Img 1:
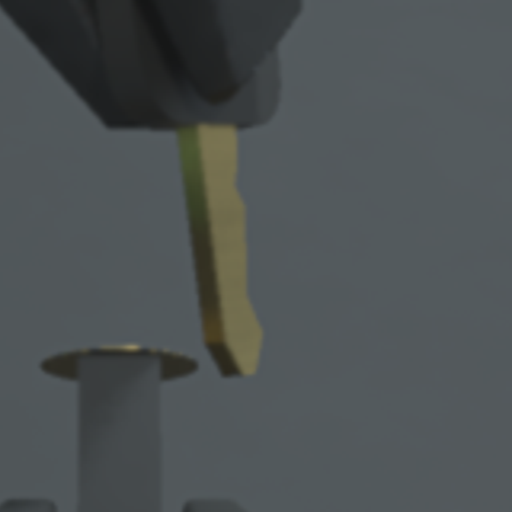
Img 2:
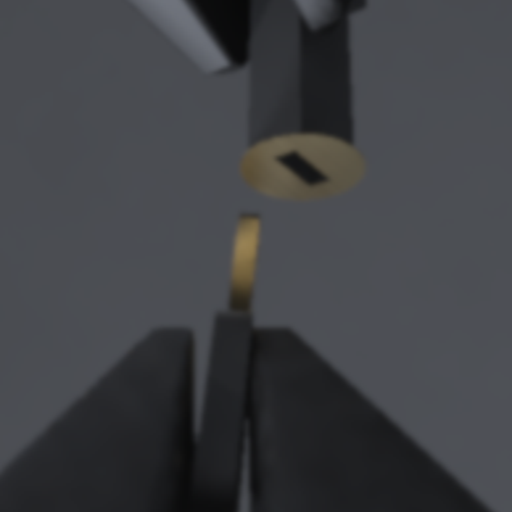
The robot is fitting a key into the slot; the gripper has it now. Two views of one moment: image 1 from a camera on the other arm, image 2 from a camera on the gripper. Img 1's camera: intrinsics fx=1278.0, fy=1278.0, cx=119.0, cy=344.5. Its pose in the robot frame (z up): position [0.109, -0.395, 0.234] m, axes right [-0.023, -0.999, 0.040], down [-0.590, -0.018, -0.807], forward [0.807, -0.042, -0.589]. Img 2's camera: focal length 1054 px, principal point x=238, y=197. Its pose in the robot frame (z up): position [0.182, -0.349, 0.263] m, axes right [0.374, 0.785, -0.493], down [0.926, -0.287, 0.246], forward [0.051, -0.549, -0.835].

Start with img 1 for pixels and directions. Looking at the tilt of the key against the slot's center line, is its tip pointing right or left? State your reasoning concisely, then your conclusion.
Tip at x=239, y=375
20 mm back along its center line: x=206, y=124
If it were straight, that would be at x=233, y=141
The difference has a component of 29.3 px left
At about 12.34 px/mm, that's 29.3 / 12.34 = 2.4 mm
Its back end leans asin(2.4 / 20) = 7° that way, so its tip points right
Answer: Right
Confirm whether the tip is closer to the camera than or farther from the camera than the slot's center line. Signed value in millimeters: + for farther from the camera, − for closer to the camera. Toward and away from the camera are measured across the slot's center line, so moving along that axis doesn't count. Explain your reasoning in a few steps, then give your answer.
Img 1: tip at x=239, y=375, slot at x=119, y=367
Img 2: tip at x=250, y=220, slot at x=302, y=168
Let g be the gap along the axis, d the offset away from img 1's camera, and s the offset to the right in img 1
s ≈ 9.3 mm
In img 1 it looks -0.6 mm out along the axis: 0.97 g - 0.23 d + 0.01 s = -0.6
In img 2 it looks 5.3 mm out along the axis: 0.85 g + 0.45 d + 0.26 s = 5.3
Solving: g = 0.6 mm, d = 5.4 mm
Answer: 5.4
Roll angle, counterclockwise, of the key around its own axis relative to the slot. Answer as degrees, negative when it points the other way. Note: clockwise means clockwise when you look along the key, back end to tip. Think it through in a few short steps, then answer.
Across its tip, its midline runs from x=228, y=375 to x=250, y=374
Matched to the slot, that would run from x=226, y=376 to x=251, y=373
So it's rolled about 36° clockwise
Answer: -36
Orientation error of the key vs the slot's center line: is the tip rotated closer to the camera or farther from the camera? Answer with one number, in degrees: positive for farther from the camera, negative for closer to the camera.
18
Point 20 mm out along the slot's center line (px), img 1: x=119, y=123
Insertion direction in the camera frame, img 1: [0.00, 0.97, -0.24]
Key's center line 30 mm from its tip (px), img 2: x=222, y=466
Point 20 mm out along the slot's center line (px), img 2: x=304, y=366
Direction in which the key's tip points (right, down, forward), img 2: [0.08, -0.66, 0.75]
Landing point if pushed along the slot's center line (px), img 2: x=250, y=215
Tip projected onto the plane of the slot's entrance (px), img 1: x=239, y=381
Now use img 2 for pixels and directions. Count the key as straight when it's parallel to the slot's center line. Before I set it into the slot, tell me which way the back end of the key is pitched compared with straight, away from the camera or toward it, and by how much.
Toward the camera by 19°
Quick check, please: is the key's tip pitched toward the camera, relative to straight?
No
